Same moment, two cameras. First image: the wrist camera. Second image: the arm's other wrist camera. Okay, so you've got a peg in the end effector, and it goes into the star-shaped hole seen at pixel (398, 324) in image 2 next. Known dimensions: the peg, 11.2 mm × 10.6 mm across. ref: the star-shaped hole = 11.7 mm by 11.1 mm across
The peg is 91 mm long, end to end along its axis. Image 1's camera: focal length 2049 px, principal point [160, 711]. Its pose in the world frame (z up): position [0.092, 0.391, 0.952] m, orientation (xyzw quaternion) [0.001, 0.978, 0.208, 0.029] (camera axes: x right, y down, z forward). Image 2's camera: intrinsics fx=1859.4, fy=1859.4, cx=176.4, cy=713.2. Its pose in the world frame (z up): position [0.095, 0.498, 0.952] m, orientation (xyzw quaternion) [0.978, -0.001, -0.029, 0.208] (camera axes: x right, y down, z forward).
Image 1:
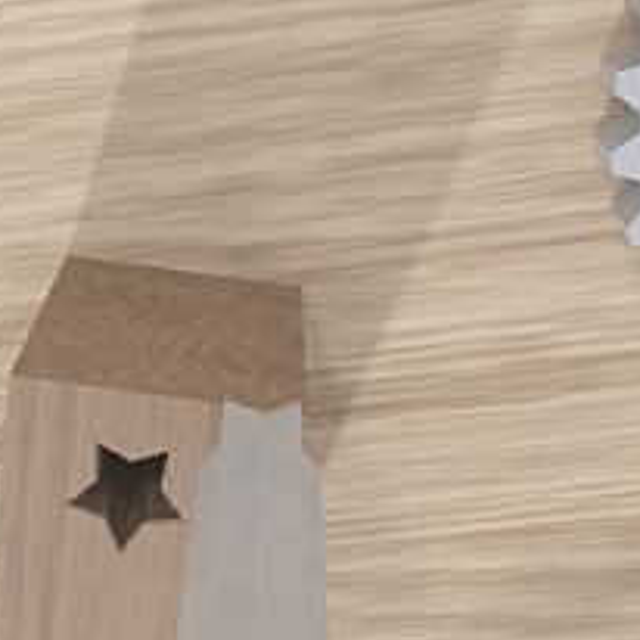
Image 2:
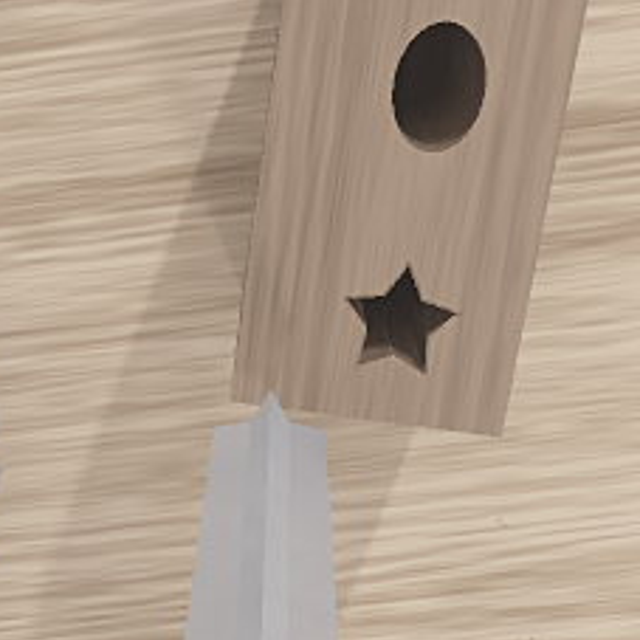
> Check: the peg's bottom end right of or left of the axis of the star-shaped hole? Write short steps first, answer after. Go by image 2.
Leading end at [268, 444], star-shaped hole at [398, 324]
Gap along the axis ≈ 13.9 mm
Pushed straight in, it lands at [270, 409]
Its miss has a component of 125.8 px left
Scale that way ≈ 9.38 px/mm
Offset = 125.8 / 9.38 = 13.4 mm
Final answer: Left
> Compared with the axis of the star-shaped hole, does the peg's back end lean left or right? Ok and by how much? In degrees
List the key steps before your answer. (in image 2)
Leading end at [268, 444]
50 mm back along its center line: [261, 624]
If it were straight, that would be at [261, 624]
The difference has a component of 0.0 px right
At about 13.03 px/mm, that's 0.0 / 13.03 = 0.0 mm
Its back end leans asin(0.0 / 50) = 0° that way
Final answer: 0°
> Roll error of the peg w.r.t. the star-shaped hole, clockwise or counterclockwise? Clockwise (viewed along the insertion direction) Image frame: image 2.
Counterclockwise
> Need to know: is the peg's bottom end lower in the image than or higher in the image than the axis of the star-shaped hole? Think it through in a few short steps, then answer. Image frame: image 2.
Leading end at [268, 444], star-shaped hole at [398, 324]
Gap along the axis ≈ 13.9 mm
Pushed straight in, it lands at [270, 409]
Its miss has a component of 86.3 px down in the image
Scale that way ≈ 9.25 px/mm
Offset = 86.3 / 9.25 = 9.3 mm
Final answer: Lower
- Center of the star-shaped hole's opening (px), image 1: [127, 494]
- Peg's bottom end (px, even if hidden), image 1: [260, 447]
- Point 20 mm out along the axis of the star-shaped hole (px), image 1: [112, 562]
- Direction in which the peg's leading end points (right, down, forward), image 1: [0.06, -0.41, 0.91]
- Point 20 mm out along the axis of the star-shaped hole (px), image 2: [409, 369]
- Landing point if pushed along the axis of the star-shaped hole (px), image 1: [262, 406]
